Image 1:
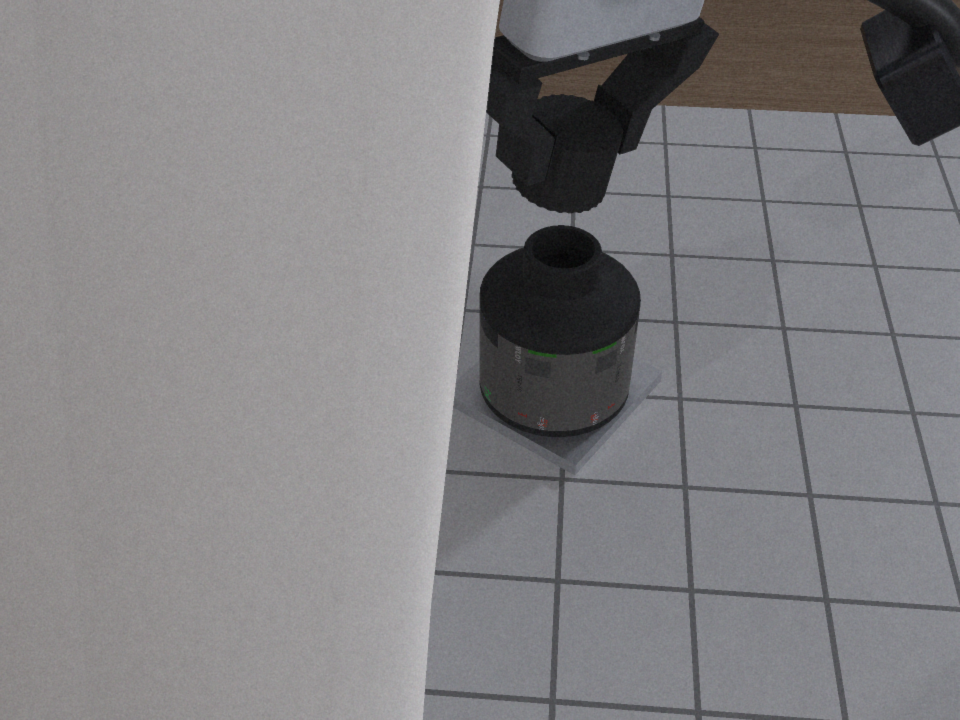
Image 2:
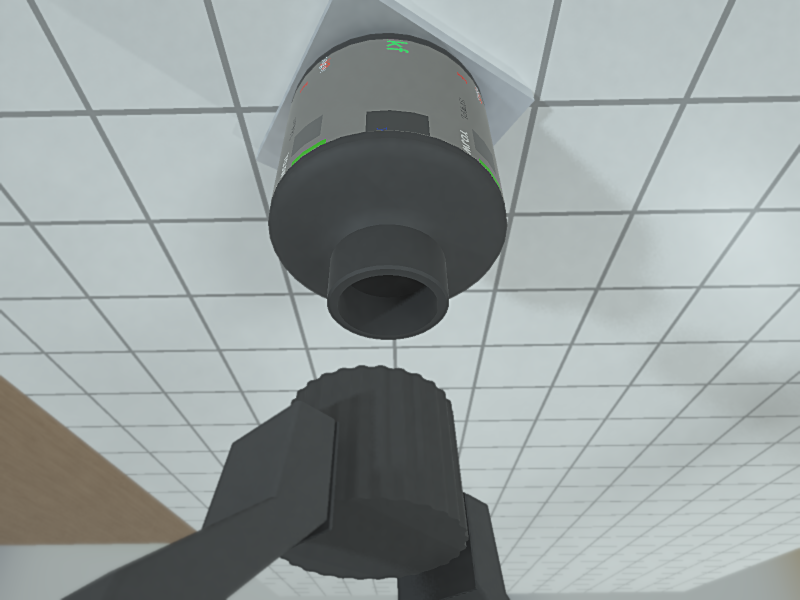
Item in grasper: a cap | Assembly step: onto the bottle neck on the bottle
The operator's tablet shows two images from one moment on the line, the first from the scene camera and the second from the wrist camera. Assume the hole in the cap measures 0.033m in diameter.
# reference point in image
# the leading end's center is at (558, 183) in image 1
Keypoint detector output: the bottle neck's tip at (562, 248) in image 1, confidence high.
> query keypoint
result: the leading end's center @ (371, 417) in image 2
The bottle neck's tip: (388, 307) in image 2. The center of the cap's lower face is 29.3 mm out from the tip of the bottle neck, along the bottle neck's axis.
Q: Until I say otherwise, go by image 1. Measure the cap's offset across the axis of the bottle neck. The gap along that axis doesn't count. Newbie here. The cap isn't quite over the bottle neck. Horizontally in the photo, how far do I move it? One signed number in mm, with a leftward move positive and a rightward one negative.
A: -3 mm
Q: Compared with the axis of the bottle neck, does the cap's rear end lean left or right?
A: Right
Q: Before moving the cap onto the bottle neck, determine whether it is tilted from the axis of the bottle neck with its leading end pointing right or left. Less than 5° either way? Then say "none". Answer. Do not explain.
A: Left
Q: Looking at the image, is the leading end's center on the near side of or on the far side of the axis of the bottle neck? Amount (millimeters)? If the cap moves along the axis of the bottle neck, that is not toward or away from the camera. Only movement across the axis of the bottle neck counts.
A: Far side, 4 mm
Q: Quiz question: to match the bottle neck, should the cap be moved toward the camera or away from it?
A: Toward it
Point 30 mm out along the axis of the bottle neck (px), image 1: (566, 187)
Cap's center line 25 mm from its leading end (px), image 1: (572, 130)
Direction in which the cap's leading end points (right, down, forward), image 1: [-0.16, 0.69, 0.71]
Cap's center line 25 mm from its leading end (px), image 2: (369, 525)
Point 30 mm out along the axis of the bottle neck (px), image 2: (388, 414)
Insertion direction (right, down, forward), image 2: [-0.01, -0.79, 0.61]
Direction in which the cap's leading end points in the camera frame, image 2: [-0.02, -0.68, 0.73]
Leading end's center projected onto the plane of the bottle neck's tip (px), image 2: (373, 315)
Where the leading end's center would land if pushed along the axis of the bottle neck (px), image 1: (555, 241)
